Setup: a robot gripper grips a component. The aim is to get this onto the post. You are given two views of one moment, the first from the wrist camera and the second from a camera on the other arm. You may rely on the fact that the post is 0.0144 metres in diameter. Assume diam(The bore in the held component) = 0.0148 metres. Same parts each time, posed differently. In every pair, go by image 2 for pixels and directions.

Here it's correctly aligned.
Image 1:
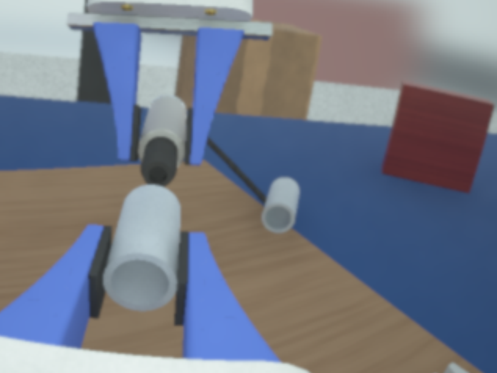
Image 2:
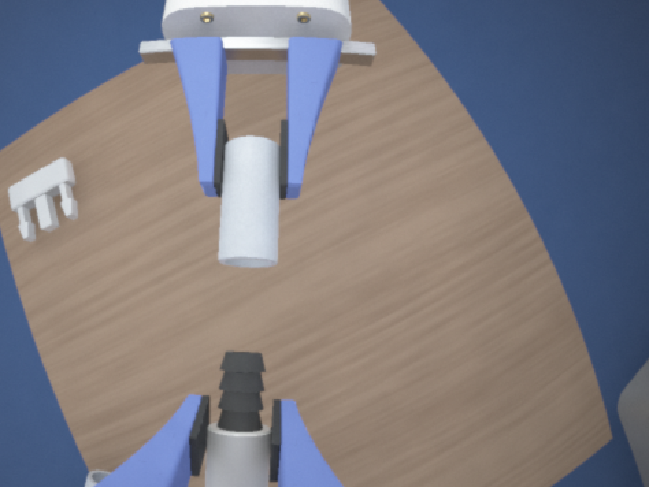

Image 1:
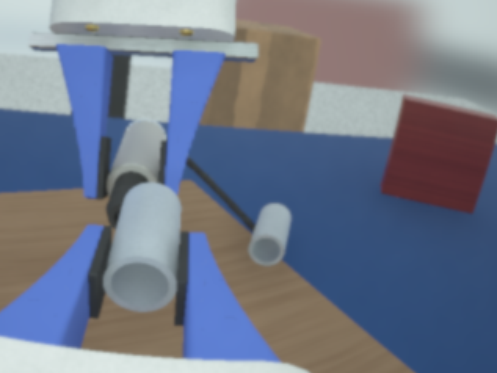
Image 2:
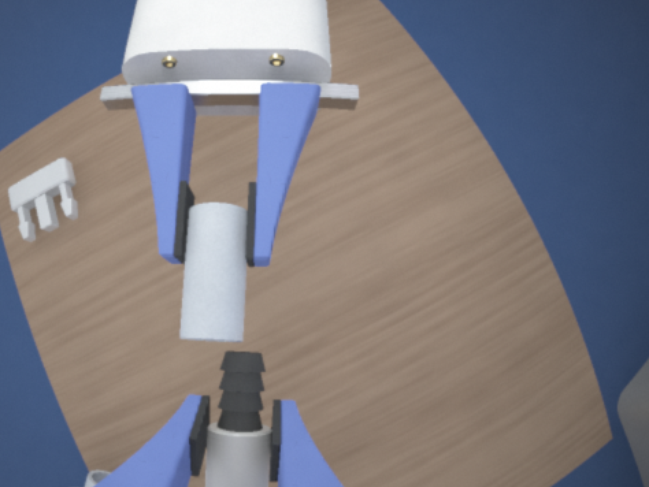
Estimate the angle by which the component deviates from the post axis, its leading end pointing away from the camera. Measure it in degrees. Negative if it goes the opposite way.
-2

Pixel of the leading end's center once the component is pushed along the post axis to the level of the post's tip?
(210, 351)

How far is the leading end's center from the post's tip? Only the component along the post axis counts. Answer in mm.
3.2 mm

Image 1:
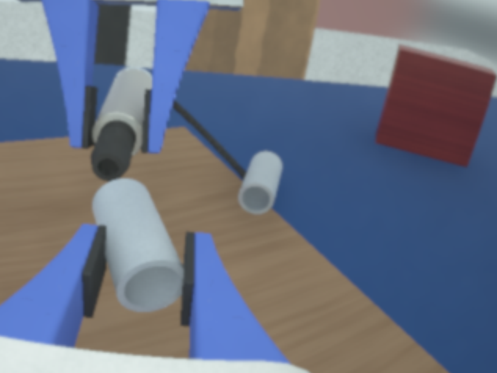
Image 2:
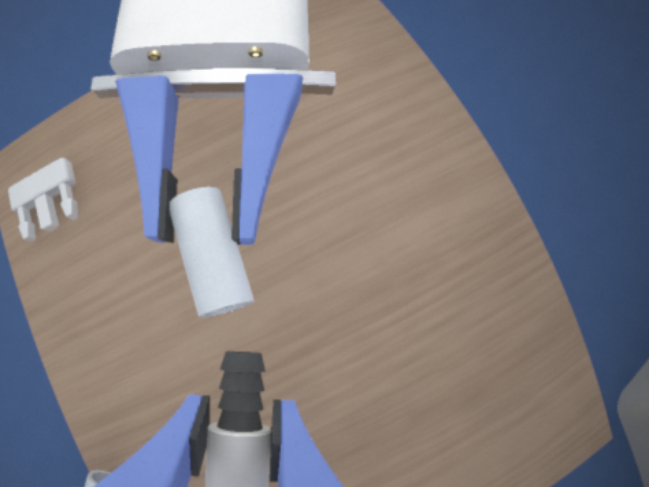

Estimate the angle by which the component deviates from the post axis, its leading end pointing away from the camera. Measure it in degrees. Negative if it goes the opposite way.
-2

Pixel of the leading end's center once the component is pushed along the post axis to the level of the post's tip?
(224, 350)

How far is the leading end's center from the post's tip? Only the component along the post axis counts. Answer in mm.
13.2 mm

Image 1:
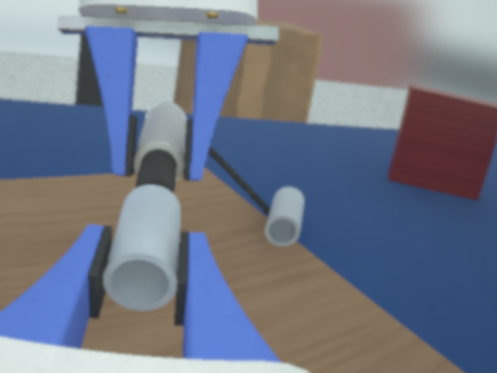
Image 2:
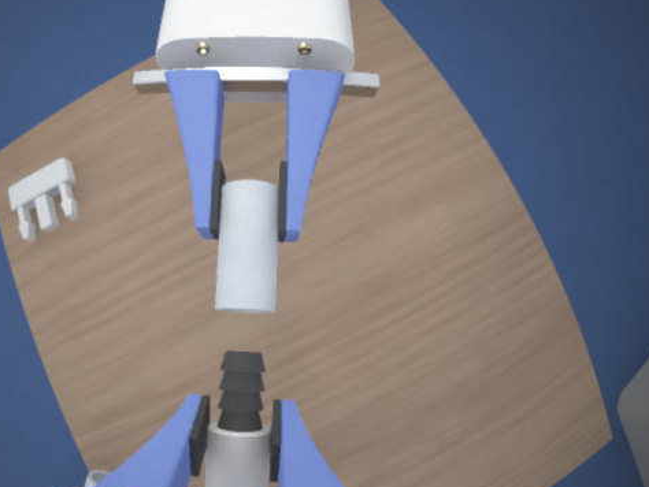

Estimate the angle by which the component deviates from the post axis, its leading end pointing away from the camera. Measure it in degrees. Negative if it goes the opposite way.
0

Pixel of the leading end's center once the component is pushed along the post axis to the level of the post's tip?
(243, 352)

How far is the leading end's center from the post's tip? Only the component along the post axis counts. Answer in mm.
12.8 mm

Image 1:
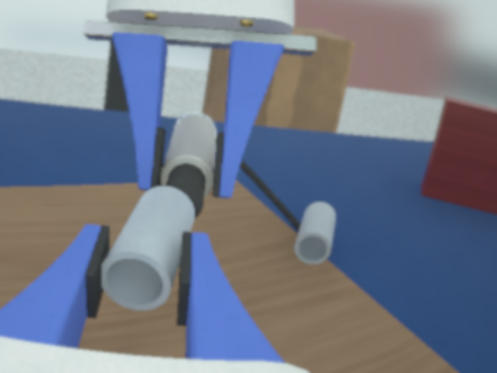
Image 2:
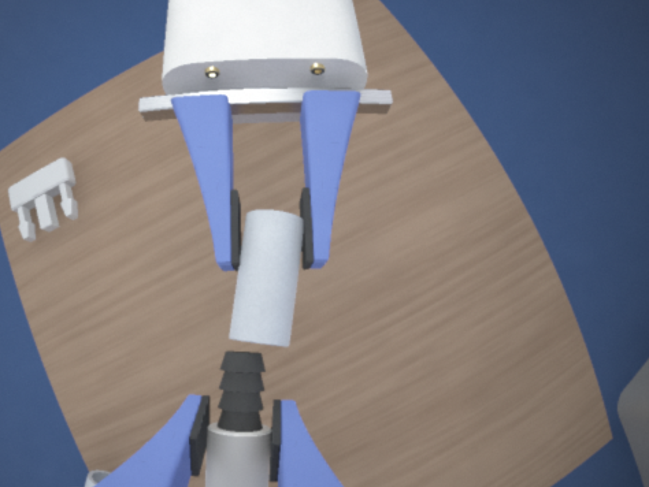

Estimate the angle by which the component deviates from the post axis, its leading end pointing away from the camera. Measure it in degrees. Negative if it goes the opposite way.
0

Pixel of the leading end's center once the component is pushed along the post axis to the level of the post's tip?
(258, 353)

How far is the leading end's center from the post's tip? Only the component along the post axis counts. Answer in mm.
3.2 mm
